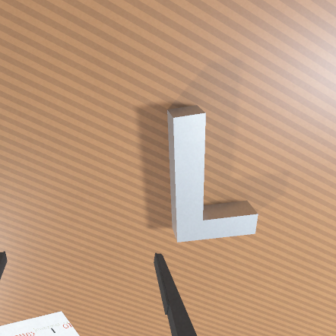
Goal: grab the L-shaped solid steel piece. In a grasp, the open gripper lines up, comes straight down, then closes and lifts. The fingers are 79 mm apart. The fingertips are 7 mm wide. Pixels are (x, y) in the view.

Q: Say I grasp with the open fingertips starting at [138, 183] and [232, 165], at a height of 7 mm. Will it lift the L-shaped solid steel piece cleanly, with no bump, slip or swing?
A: Yes.
